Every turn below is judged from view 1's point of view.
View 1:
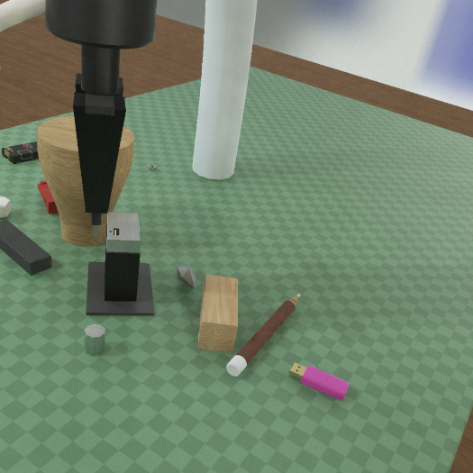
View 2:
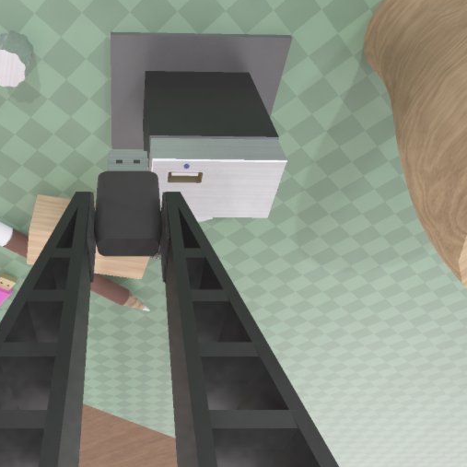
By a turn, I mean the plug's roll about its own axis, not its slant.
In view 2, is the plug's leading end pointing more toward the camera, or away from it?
Away
